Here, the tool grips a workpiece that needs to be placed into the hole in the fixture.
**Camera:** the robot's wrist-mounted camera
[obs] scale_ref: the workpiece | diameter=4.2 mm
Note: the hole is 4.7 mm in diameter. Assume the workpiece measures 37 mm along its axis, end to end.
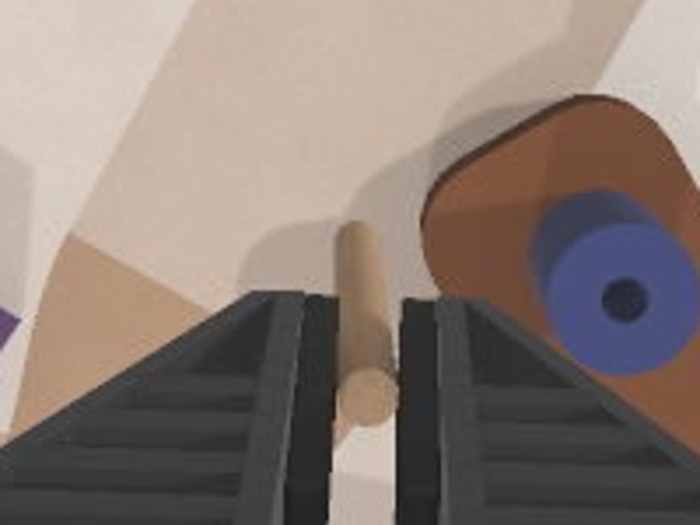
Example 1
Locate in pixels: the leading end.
(357, 243)
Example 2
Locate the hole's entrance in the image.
(625, 300)
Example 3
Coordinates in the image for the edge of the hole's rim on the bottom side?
(624, 323)
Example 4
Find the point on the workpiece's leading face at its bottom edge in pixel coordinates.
(357, 265)
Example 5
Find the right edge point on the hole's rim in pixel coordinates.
(648, 300)
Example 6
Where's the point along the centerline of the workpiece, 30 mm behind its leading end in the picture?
(365, 359)
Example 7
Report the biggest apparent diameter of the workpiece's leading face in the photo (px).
47 px
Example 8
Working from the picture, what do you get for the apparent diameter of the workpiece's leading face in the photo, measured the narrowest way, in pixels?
45 px
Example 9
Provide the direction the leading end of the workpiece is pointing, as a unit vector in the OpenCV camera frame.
[-0.06, -0.27, 0.96]
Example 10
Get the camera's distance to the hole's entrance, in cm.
17.0 cm
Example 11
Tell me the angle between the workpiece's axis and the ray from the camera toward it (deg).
16°
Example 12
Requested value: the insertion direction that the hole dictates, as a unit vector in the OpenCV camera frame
[-0.04, -0.19, 0.98]
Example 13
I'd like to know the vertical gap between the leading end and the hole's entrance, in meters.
0.0170 m
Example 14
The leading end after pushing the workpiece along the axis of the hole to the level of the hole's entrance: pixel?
(358, 208)
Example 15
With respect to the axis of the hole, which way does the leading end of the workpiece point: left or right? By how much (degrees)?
Left, 1°
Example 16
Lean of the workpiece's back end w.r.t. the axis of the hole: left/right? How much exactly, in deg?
Right, 1°
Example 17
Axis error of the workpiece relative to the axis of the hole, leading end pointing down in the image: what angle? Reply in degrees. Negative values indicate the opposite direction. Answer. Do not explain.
-4
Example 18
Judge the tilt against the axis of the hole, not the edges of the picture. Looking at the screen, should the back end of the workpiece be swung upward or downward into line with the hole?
upward
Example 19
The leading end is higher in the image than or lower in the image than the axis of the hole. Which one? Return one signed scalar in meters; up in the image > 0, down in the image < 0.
+0.0097
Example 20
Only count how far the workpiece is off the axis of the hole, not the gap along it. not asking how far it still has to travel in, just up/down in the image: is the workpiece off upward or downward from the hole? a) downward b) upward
b
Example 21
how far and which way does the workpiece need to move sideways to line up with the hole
26.8 mm right
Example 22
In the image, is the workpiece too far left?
Yes
